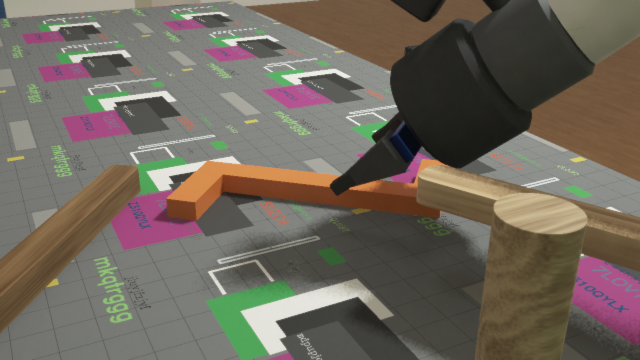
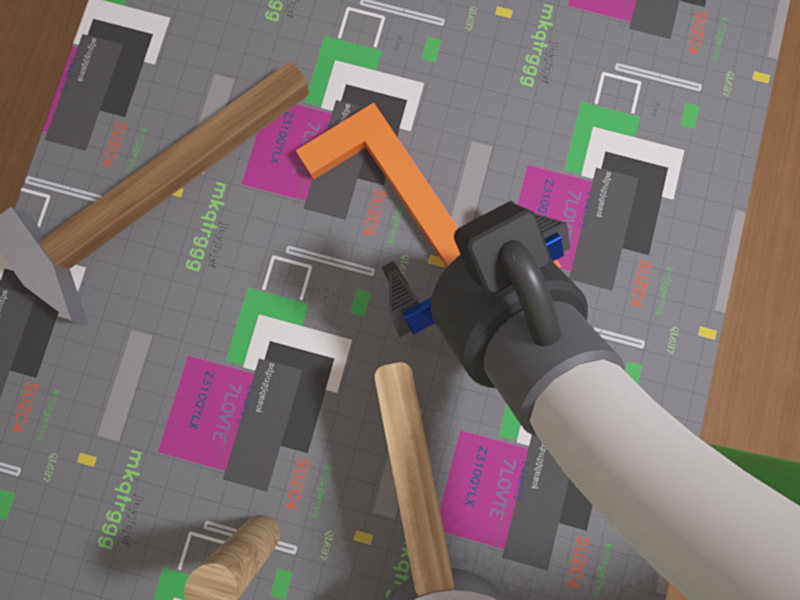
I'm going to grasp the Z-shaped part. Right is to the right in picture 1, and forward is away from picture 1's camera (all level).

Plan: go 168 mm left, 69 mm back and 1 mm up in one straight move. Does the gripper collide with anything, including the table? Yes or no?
No
